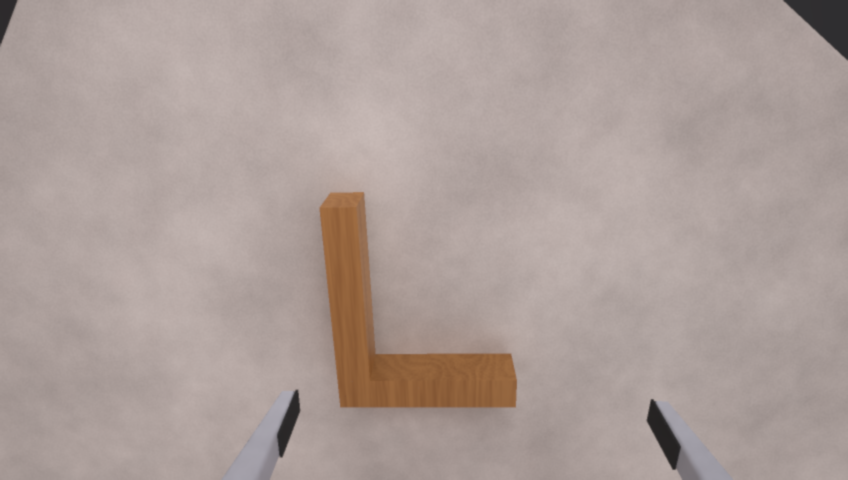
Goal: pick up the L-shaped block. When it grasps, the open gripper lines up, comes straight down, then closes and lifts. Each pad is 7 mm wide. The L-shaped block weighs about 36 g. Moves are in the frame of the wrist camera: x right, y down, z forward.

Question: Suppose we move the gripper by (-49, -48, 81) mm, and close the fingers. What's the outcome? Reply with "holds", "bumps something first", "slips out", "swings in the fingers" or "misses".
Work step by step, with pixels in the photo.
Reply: Open fingertips: (231, 232) and (452, 236)
Their height above the table: 18 mm
Way in: clear.
The fingers overlap it by 5 mm from their tips.
Width at the pads: 15 mm
Once gripped, the pads press on it head-on.
Weight: about 36 g
Center of mass: (390, 335), 57 mm horizontally from the middle of where it's gripped
The pads can hold that.
Answer: holds
